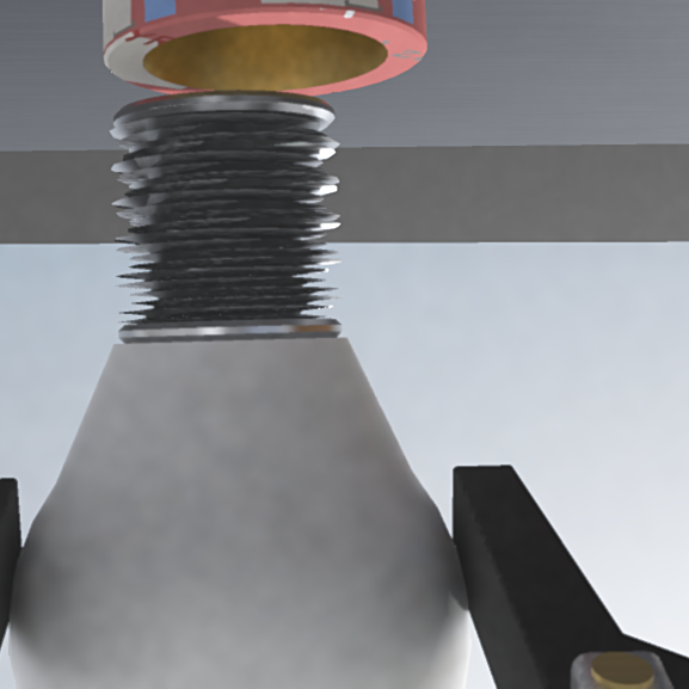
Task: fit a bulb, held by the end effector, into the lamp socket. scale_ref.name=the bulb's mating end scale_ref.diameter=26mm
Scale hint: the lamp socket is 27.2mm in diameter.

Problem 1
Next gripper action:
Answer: Tilt the bulb's tail end 3.5° toward the viewer, pivoting on its leading end. Move the bulb 5 mm to the right and 3 mm toward the viewer. Then slide it straight in.
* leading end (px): [223, 110]
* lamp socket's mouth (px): [264, 61]
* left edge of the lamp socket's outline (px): [142, 65]
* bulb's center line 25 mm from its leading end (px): [230, 331]
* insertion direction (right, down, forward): [-0.03, -0.99, 0.14]
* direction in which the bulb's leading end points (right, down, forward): [-0.03, -1.00, 0.08]
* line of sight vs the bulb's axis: 79.9°
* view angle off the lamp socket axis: 74.3°
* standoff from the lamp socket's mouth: 5 mm
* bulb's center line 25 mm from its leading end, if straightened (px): [230, 331]
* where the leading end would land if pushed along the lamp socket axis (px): [222, 70]
